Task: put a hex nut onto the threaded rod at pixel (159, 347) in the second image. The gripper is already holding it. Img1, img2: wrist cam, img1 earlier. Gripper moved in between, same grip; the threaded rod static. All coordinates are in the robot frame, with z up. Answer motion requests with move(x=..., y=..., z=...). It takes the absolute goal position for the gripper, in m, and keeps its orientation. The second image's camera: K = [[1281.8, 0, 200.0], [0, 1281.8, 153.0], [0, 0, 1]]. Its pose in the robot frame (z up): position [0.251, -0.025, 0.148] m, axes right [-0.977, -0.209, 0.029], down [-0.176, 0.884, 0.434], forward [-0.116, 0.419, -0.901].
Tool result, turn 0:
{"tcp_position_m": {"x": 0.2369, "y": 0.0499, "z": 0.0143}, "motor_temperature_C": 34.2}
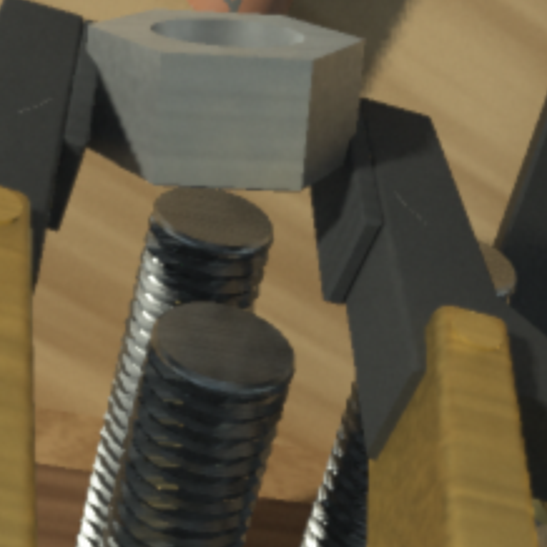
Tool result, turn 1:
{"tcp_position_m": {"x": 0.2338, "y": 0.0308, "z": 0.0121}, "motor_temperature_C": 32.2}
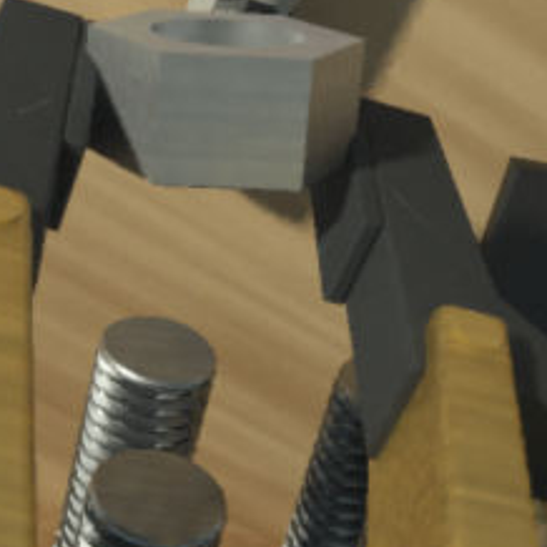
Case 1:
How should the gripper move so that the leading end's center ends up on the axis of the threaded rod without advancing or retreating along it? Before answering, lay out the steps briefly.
Now at {"x": 0.2338, "y": 0.0308, "z": 0.0121}
Move by {"x": -0.0001, "y": 0.0000, "z": -0.0114}
x: 0.2338 - 0.0001 = 0.2337
y: 0.0308 + 0.0000 = 0.0308
z: 0.0121 - 0.0114 = 0.0007
So: move(x=0.2337, y=0.0308, z=0.0007)

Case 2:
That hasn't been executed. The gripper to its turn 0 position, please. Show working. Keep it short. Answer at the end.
Now at {"x": 0.2338, "y": 0.0308, "z": 0.0121}
Move by {"x": 0.0031, "y": 0.0191, "z": 0.0022}
x: 0.2338 + 0.0031 = 0.2369
y: 0.0308 + 0.0191 = 0.0499
z: 0.0121 + 0.0022 = 0.0143
So: move(x=0.2369, y=0.0499, z=0.0143)
